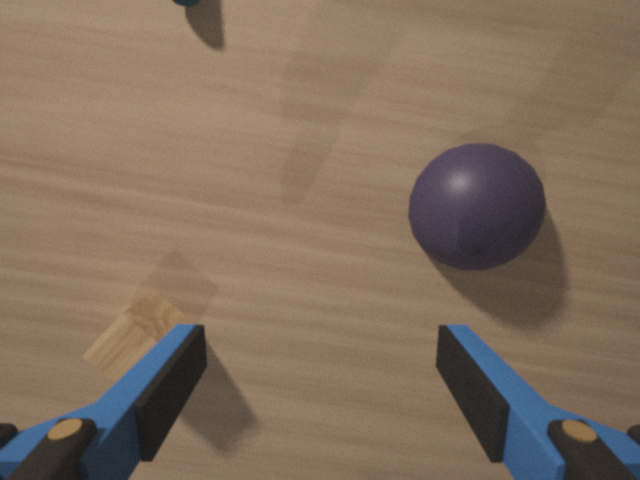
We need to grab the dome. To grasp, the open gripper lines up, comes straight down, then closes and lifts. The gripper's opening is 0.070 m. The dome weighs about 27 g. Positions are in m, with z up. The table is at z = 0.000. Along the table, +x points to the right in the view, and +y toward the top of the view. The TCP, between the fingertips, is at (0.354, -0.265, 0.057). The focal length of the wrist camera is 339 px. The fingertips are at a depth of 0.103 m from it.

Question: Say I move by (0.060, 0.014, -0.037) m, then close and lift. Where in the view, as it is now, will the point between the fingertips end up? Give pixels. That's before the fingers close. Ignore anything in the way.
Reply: (471, 265)

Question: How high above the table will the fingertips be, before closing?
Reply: 0.020 m

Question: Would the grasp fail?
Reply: Yes
